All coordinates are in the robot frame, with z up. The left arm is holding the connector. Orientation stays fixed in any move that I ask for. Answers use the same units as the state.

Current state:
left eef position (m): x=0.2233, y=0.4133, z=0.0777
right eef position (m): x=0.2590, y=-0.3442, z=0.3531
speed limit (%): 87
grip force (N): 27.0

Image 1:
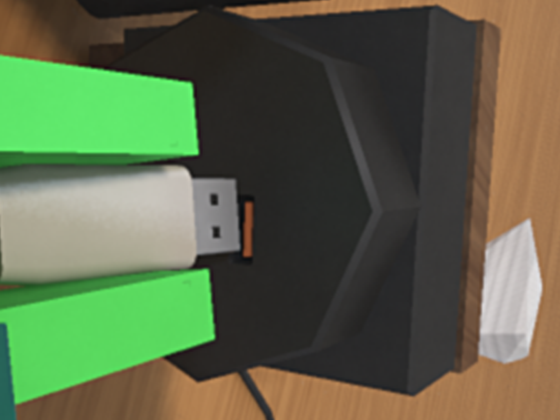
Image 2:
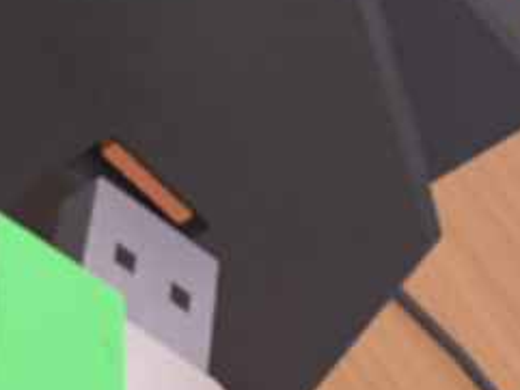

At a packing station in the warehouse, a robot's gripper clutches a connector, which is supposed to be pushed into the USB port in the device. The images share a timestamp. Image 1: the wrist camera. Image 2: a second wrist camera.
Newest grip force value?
27.0 N

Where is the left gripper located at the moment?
x=0.2233, y=0.4133, z=0.0777
